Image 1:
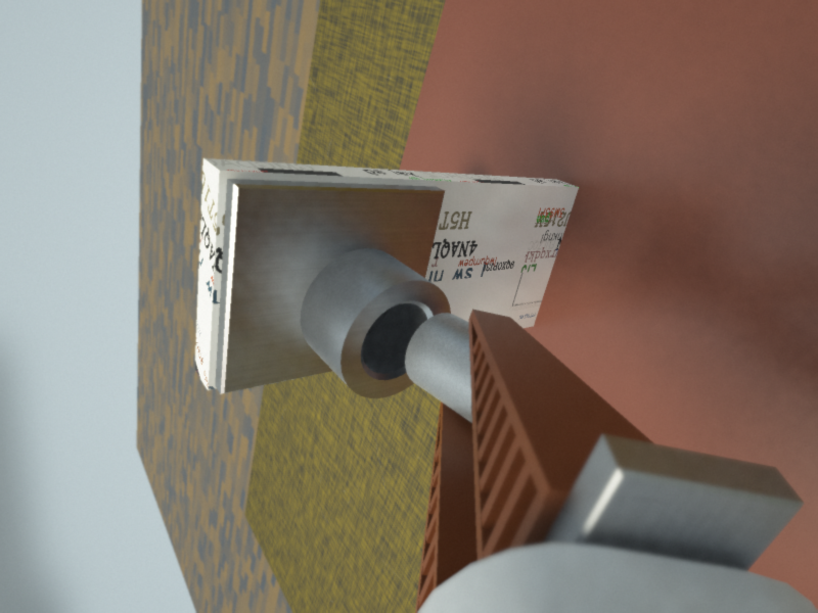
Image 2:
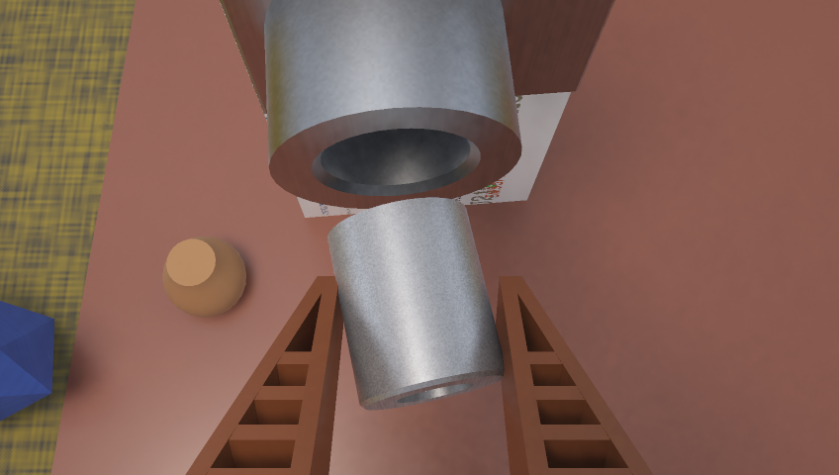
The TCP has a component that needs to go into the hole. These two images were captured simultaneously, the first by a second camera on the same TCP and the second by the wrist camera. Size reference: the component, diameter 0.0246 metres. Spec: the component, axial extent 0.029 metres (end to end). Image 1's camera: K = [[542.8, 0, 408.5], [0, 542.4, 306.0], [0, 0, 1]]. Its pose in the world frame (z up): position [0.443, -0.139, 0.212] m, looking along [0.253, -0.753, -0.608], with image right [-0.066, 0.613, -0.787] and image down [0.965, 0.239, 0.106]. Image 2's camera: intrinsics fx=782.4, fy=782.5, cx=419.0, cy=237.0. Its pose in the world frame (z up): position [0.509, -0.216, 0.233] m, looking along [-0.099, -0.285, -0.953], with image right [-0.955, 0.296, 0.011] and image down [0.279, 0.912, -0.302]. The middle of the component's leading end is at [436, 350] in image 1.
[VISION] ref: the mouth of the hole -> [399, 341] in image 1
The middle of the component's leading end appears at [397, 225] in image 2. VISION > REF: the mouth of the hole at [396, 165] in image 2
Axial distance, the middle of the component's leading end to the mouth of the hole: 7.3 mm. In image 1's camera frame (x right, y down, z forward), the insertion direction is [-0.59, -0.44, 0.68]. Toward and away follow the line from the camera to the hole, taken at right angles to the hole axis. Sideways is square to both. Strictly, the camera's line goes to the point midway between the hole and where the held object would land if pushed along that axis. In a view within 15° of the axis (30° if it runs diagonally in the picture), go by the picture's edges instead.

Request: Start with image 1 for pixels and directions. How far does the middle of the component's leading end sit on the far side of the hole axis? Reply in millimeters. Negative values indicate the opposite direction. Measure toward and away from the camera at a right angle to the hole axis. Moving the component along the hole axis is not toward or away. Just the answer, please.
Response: 8
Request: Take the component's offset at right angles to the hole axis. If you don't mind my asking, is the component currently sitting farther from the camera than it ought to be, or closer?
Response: farther
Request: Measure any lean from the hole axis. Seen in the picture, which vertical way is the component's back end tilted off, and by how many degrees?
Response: Up, 6°
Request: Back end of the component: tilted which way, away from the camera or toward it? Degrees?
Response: Toward the camera, 5°
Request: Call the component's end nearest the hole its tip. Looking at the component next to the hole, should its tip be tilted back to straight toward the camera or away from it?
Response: Its tip should be tilted back toward the camera.
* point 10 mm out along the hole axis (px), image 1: [418, 357]
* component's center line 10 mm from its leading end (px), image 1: [458, 362]
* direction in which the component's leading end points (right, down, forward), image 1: [-0.60, -0.32, 0.73]
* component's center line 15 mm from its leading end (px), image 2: [415, 308]
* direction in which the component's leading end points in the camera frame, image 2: [-0.21, -0.93, 0.29]
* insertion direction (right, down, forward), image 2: [-0.09, -0.95, 0.30]
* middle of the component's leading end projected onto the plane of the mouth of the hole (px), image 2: [394, 186]
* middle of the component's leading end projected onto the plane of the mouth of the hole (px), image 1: [422, 338]
